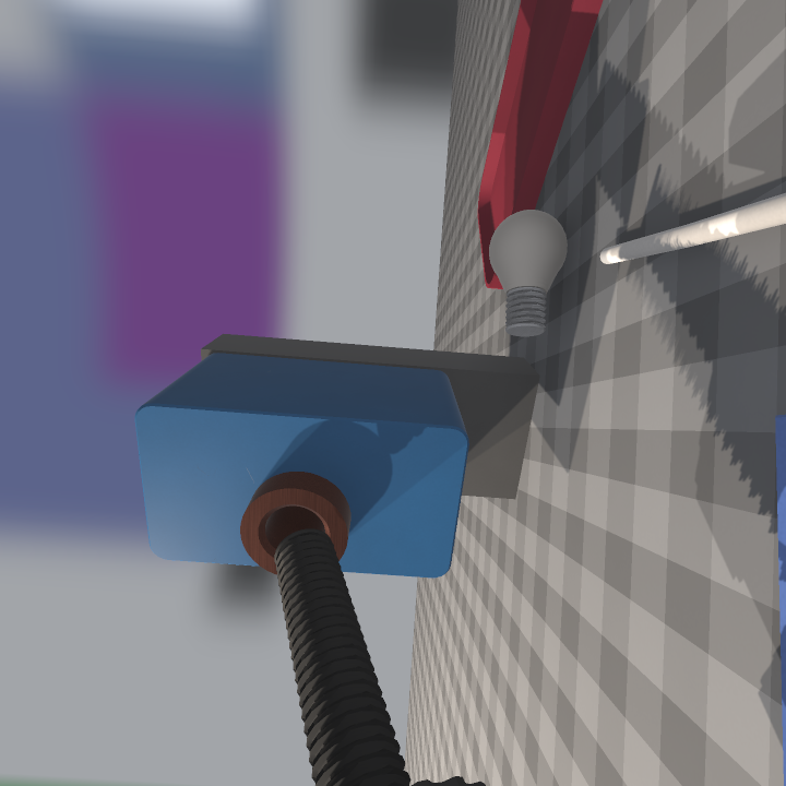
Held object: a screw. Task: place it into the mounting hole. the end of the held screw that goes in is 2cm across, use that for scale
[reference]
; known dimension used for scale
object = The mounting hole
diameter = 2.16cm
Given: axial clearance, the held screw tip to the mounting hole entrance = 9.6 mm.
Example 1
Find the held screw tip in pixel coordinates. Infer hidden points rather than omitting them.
(303, 550)
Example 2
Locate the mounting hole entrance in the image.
(294, 535)
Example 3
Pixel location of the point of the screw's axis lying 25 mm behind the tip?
(319, 611)
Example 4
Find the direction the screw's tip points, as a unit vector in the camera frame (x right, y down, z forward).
[-0.33, -0.43, 0.84]
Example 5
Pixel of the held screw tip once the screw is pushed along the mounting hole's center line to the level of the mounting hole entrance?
(308, 532)
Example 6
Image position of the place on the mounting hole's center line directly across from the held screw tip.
(288, 553)
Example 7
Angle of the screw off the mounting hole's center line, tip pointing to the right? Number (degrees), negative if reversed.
-21
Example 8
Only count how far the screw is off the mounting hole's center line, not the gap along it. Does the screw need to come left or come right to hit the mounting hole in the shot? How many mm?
Left, 4.7 mm
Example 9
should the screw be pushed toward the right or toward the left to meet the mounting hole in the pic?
toward the left
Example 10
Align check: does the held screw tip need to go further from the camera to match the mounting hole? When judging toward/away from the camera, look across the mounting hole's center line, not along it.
Yes
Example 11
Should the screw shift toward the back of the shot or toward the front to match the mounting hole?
Toward the back
